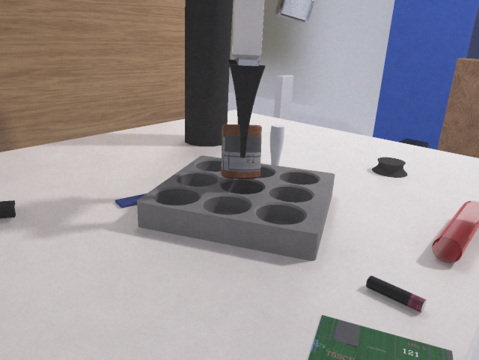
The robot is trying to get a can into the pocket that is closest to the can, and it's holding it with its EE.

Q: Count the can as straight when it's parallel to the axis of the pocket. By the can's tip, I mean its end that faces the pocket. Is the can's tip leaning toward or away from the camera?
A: It's leaning toward the camera.
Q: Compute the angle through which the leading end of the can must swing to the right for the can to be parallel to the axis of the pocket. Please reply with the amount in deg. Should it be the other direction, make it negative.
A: -1
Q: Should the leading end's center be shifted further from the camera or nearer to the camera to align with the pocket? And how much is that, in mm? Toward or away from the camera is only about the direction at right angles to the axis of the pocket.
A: Can't tell exactly from this view: somewhere between 10.0 mm nearer and 4.0 mm further. A closer look or another angle would help.
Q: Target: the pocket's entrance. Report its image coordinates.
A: [242, 185]
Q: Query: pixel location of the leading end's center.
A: [240, 176]
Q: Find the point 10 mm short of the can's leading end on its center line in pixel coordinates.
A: [240, 167]
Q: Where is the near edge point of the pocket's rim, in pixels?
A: [242, 193]
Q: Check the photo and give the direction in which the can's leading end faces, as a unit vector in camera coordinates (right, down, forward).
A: [-0.03, 0.99, 0.14]
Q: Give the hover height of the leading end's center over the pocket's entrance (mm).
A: 9.5
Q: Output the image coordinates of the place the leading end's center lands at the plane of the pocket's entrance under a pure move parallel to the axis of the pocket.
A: [240, 184]
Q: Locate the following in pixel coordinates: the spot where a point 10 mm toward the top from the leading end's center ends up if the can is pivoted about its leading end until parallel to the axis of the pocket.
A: [241, 168]
